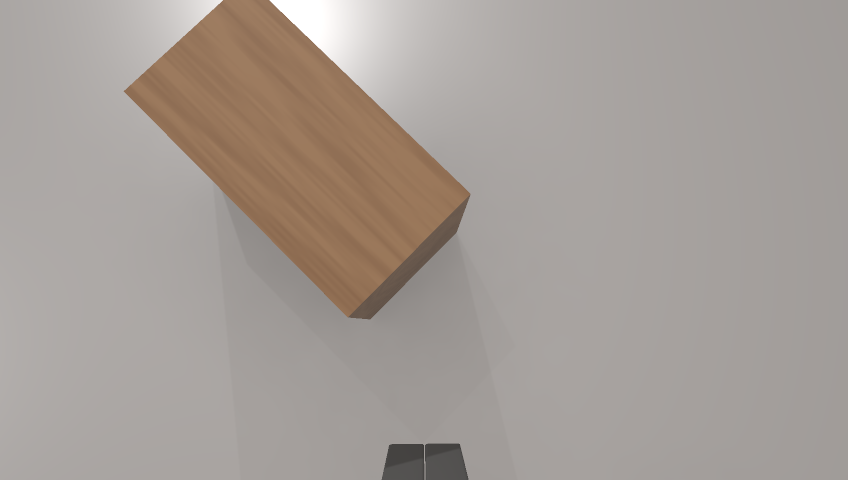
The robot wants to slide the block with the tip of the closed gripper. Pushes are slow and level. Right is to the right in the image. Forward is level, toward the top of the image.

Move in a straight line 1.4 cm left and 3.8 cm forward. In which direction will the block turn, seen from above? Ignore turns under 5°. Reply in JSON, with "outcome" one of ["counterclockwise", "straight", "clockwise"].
{"outcome": "straight"}
